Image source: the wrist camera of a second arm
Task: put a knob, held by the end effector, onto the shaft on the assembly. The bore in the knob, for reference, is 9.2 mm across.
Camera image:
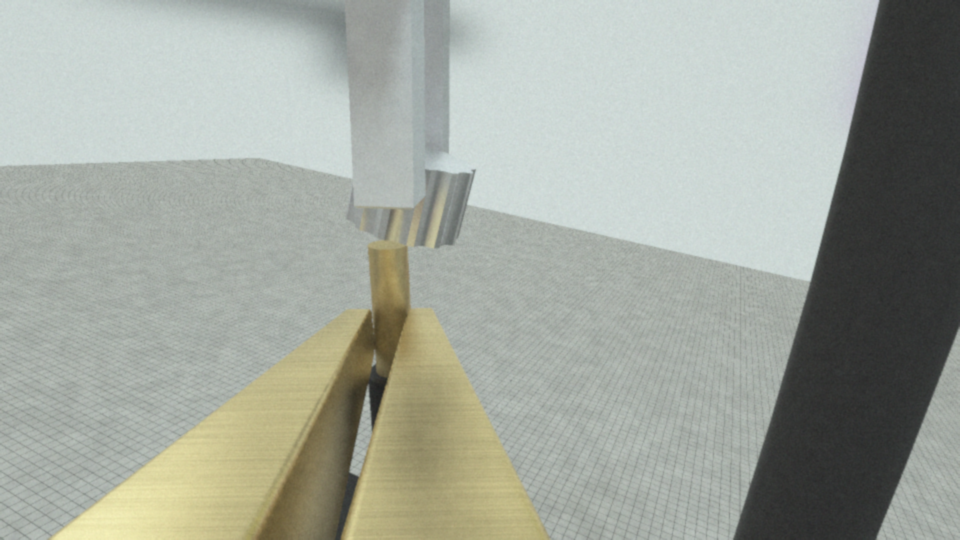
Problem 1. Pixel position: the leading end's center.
(402, 225)

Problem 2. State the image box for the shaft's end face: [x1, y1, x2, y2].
[367, 239, 407, 249]

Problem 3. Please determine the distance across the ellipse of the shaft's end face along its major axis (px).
40

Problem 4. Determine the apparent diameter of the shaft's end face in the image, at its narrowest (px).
10

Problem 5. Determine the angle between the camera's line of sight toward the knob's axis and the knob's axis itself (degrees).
72

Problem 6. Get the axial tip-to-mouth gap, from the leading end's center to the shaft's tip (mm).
5.8

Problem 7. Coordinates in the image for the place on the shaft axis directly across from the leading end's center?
(386, 219)

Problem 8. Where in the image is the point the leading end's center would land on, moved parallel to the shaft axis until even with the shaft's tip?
(404, 252)

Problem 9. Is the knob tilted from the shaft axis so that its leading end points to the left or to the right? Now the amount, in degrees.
14° left

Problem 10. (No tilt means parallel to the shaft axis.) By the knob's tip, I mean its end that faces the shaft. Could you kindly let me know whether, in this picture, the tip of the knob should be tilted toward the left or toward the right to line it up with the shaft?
The tip should be tilted toward the right.

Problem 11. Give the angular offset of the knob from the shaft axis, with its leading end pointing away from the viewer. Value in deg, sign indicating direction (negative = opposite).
6

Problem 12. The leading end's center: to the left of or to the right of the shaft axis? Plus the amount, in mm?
3.5 mm right

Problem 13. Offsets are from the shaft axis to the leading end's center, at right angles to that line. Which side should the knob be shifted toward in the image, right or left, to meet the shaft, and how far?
Left, 3.5 mm

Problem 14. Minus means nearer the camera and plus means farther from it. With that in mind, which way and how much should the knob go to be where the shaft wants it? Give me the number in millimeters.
+7.3 mm

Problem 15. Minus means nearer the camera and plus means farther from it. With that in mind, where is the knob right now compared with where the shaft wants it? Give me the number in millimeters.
-7.3 mm

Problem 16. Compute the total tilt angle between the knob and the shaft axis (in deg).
16
